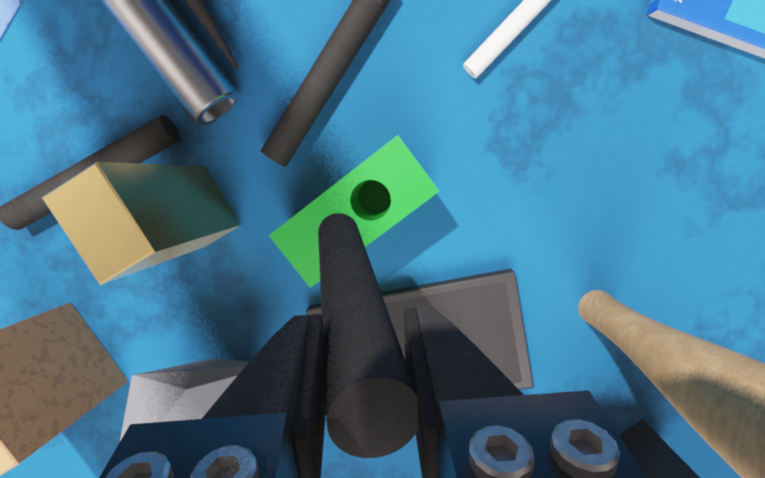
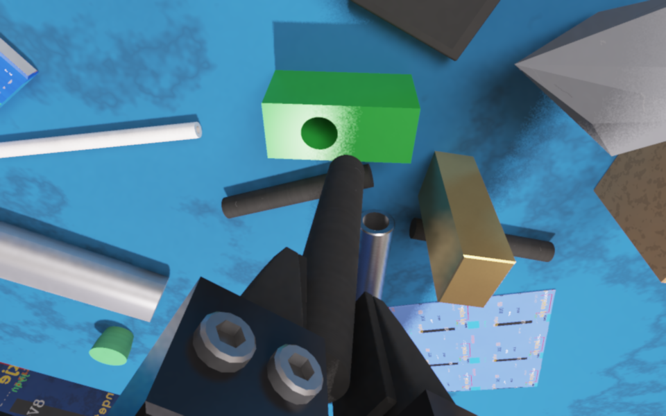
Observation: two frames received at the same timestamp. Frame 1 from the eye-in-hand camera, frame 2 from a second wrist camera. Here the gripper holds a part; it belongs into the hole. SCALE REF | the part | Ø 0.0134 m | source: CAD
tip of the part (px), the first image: (338, 232)
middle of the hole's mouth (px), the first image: (370, 200)
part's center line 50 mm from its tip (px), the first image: (350, 296)
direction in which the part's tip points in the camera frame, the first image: [-0.15, -0.30, 0.94]
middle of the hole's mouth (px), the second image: (319, 133)
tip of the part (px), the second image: (346, 171)
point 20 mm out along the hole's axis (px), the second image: (315, 159)
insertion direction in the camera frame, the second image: [0.05, -0.66, 0.75]
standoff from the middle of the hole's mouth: 29.7 mm
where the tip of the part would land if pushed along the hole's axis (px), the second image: (347, 130)
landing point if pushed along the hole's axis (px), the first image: (349, 222)
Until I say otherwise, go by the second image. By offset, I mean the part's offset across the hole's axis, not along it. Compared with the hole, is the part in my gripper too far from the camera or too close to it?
It's too close to the camera.
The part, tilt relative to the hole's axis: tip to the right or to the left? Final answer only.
right
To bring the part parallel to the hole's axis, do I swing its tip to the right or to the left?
left
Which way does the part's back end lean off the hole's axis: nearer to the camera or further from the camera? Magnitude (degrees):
nearer, 14 degrees
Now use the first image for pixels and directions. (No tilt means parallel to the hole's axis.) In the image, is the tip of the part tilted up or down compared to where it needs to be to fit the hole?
up
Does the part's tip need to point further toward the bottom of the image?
Yes
